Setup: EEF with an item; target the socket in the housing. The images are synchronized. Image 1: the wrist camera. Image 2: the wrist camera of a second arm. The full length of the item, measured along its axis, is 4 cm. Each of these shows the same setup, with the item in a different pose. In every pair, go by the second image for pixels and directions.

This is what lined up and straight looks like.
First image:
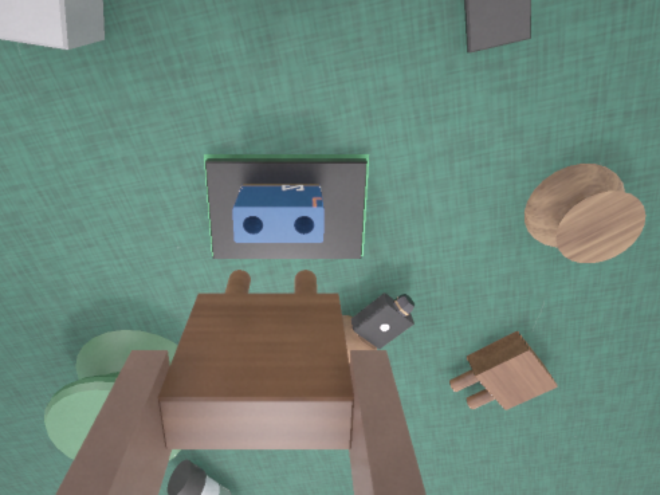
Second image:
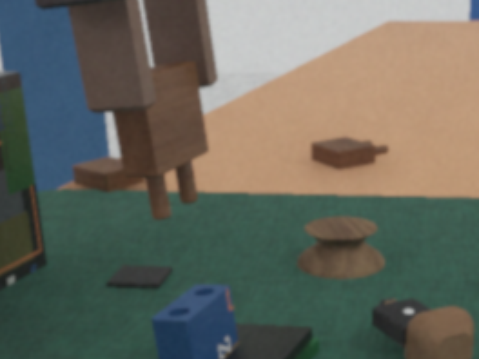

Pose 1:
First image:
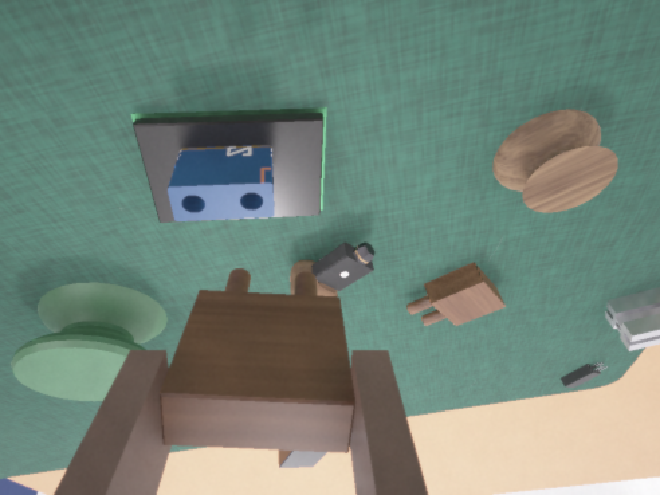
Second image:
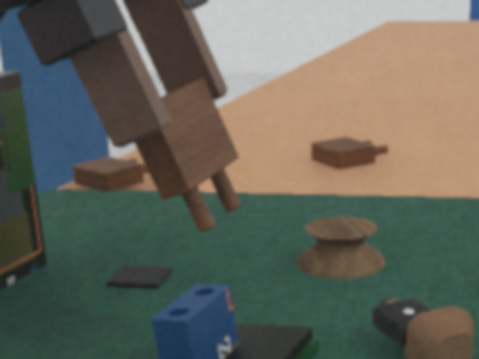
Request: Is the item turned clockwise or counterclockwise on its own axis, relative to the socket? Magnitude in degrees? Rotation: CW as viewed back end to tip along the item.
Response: clockwise, 4.1°

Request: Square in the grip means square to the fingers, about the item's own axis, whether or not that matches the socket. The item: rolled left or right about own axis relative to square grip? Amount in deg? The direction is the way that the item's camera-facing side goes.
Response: left, 3.5°

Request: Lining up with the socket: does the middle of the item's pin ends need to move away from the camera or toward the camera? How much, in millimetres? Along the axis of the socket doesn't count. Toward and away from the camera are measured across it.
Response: toward, 8.2 mm

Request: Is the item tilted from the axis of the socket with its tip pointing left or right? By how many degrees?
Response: right, 16.0°

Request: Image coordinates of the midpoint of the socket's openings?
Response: [191, 301]

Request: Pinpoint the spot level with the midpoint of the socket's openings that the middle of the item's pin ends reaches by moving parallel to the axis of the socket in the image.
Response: [231, 286]

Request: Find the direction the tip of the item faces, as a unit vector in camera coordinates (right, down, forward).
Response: [0.40, 0.87, 0.28]

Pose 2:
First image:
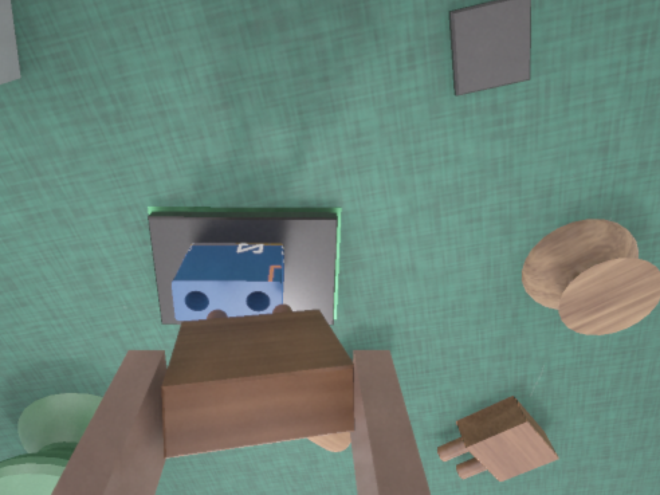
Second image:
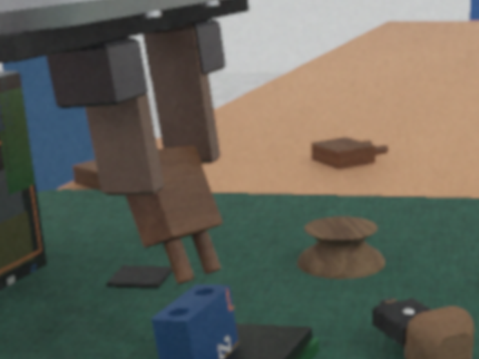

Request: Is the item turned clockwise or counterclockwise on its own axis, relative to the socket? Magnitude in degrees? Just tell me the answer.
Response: counterclockwise, 0.2°

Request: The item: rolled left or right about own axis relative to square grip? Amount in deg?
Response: right, 1.5°

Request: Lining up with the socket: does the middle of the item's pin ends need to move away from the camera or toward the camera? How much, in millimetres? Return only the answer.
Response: toward, 5.4 mm

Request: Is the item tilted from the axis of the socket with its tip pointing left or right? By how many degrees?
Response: right, 10.2°

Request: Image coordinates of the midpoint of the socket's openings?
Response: [191, 301]

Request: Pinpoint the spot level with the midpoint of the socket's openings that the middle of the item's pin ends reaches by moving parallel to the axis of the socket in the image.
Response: [202, 293]

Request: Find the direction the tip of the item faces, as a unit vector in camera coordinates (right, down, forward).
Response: [0.33, 0.94, 0.06]

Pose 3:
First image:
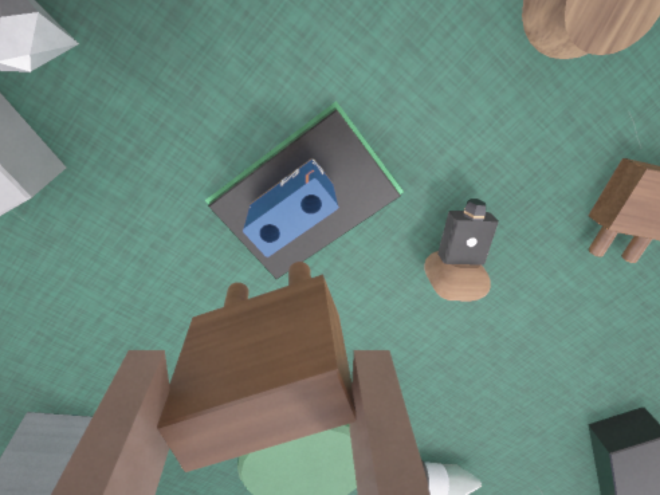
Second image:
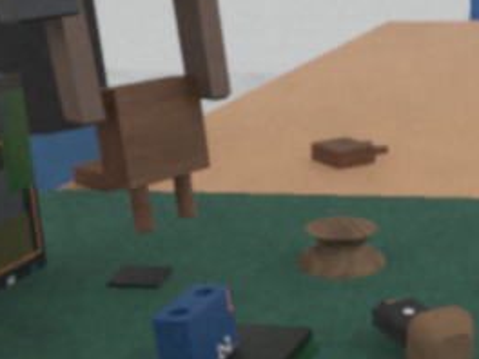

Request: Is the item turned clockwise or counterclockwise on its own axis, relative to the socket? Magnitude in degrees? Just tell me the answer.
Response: clockwise, 17.9°

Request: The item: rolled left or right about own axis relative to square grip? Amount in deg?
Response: right, 19.9°

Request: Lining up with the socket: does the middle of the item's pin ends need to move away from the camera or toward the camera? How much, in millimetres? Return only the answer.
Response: away, 5.3 mm

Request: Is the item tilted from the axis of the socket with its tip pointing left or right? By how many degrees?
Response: left, 0.9°

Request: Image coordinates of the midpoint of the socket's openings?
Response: [191, 301]

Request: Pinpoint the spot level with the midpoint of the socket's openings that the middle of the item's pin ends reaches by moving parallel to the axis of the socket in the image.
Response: [182, 309]

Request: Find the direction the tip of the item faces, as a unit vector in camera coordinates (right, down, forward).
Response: [0.11, 0.94, 0.32]

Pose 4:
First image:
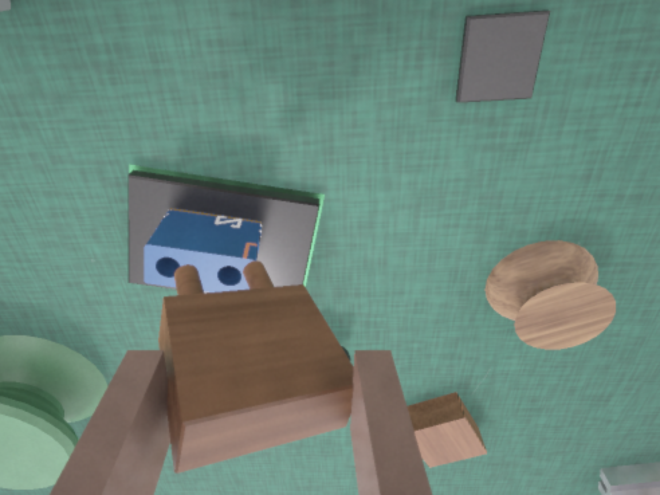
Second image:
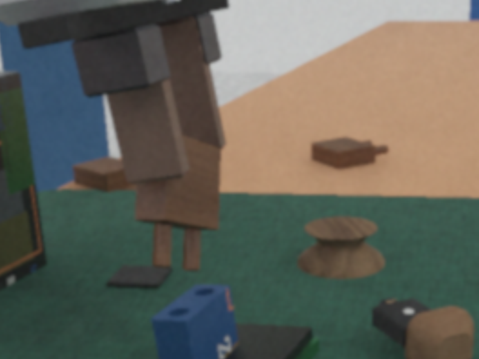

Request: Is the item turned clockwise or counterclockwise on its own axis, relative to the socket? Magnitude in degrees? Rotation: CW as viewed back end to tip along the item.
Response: clockwise, 3.4°

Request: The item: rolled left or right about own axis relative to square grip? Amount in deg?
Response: left, 13.5°

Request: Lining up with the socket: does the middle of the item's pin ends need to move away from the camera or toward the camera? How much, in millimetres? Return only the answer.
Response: toward, 9.6 mm

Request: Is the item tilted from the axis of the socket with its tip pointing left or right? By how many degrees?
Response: left, 11.9°

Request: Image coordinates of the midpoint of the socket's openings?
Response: [191, 301]

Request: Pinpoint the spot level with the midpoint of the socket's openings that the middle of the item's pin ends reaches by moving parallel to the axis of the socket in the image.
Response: [180, 293]

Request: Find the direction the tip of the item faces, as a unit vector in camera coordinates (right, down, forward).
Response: [-0.04, 1.00, -0.02]

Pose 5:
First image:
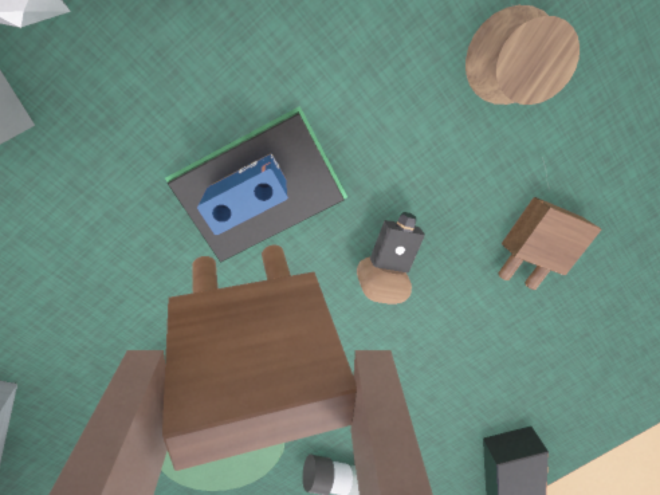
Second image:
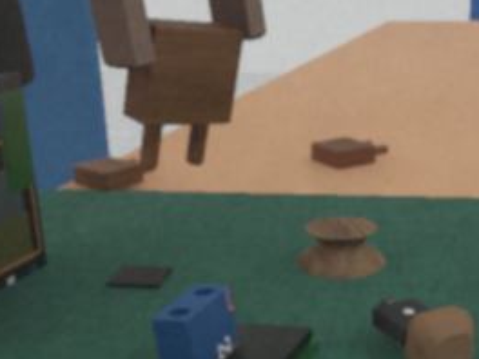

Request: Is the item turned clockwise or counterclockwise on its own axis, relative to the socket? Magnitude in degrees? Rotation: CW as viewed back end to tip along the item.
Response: clockwise, 25.7°

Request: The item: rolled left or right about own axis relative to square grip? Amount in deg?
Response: left, 0.2°

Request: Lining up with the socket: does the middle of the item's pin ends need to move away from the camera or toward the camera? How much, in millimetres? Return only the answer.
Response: toward, 3.3 mm

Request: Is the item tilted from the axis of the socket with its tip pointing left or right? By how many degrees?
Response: left, 16.4°

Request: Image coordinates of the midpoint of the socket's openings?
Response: [191, 301]

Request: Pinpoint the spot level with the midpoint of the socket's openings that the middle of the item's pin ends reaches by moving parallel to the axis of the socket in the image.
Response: [194, 297]

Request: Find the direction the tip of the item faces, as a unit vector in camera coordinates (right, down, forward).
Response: [-0.18, 0.89, 0.41]
